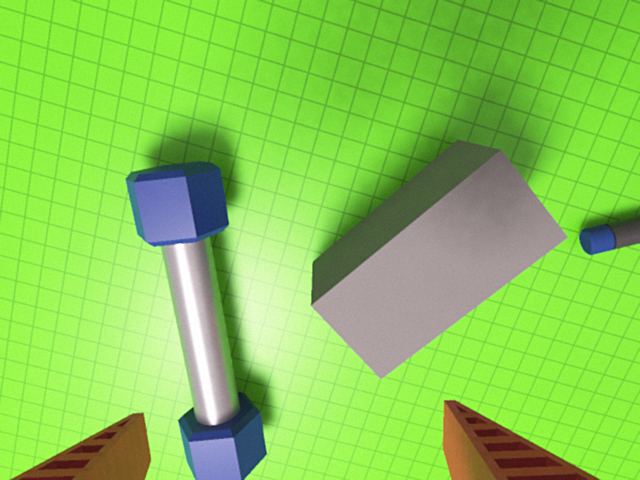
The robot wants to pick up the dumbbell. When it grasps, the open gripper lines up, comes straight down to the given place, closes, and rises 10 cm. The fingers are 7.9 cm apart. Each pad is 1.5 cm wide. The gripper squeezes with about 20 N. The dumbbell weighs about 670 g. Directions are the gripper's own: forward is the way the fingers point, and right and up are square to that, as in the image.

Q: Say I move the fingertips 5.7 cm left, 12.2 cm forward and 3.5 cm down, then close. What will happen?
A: It's held firmly, and lifts cleanly.

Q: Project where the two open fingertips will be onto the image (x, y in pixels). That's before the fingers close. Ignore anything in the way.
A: (128, 347) and (277, 340)

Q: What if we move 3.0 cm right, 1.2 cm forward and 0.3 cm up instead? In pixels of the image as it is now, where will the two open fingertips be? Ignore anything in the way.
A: (262, 396) and (537, 385)

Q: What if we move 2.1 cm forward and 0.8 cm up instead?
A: (167, 370) and (426, 359)

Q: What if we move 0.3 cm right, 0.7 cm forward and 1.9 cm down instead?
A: (173, 477) and (444, 466)

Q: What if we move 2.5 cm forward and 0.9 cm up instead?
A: (170, 359) and (424, 348)

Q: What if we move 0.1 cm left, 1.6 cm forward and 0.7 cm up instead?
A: (159, 379) and (426, 368)

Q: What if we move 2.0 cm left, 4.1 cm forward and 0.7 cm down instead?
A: (133, 379) and (356, 370)
